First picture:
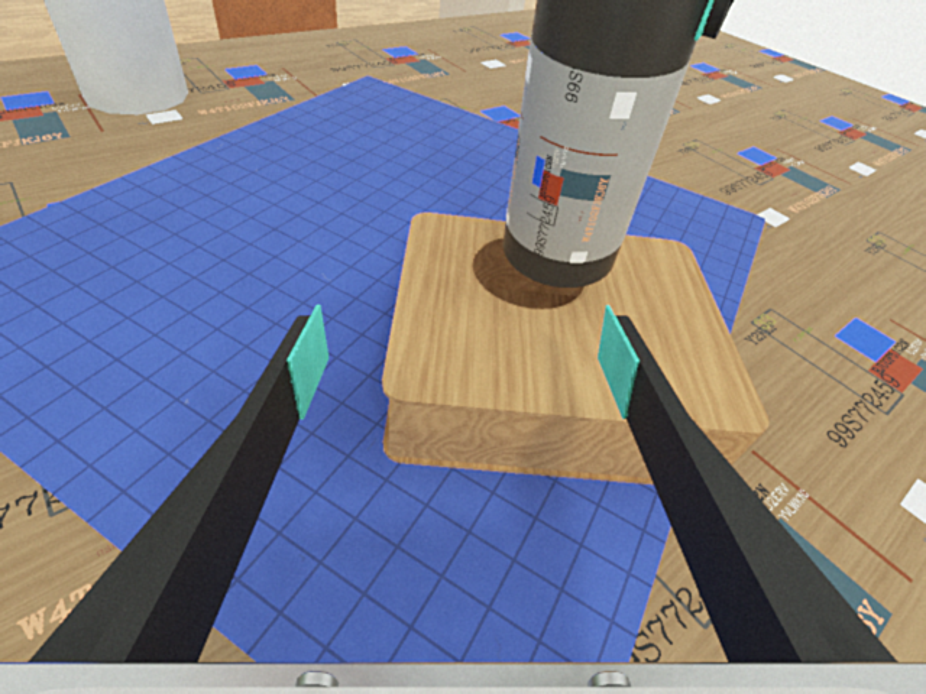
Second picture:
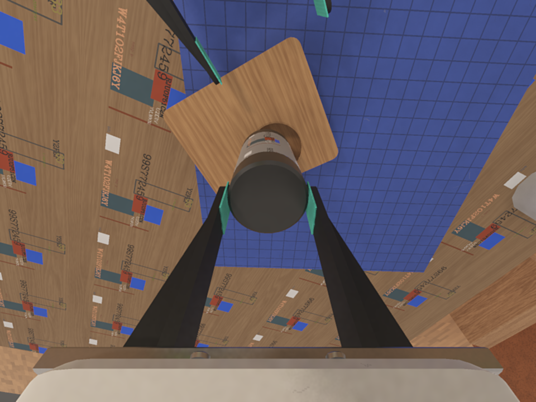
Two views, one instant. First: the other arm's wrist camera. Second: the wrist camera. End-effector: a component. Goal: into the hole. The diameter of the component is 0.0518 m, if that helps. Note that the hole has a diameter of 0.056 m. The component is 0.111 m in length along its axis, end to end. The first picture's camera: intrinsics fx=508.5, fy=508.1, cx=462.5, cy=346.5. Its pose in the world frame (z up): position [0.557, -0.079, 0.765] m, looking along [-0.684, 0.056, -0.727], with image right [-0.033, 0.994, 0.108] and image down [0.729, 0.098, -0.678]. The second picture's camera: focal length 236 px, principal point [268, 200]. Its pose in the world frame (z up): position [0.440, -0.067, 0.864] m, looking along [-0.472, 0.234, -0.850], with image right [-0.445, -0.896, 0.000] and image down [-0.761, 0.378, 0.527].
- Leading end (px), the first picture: [558, 251]
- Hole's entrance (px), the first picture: [529, 268]
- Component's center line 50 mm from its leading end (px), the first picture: [582, 151]
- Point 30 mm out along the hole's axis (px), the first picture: [542, 215]
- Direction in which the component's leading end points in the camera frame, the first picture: [-0.05, 0.63, 0.78]
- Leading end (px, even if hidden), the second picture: [266, 154]
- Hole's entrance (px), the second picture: [276, 149]
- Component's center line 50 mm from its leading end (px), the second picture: [266, 169]
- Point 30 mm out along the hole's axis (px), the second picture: [277, 159]
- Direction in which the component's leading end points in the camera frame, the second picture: [-0.02, -0.45, 0.89]
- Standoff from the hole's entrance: 15.2 mm
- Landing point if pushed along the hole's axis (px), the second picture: [266, 149]
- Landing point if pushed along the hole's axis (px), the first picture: [550, 277]
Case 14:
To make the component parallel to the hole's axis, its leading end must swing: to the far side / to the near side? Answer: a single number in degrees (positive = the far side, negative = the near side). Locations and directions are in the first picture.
-5
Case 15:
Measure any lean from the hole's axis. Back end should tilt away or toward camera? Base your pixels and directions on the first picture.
away
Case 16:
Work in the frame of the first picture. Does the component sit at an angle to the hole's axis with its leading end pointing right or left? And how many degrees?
Right, 2°
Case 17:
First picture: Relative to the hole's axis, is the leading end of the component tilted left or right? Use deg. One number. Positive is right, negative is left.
2
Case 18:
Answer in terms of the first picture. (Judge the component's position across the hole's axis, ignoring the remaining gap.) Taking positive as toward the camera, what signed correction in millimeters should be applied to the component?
-2.5 mm
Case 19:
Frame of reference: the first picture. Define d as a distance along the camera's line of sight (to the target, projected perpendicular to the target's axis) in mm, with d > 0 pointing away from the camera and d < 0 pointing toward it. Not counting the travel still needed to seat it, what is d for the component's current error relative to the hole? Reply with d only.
-2.5
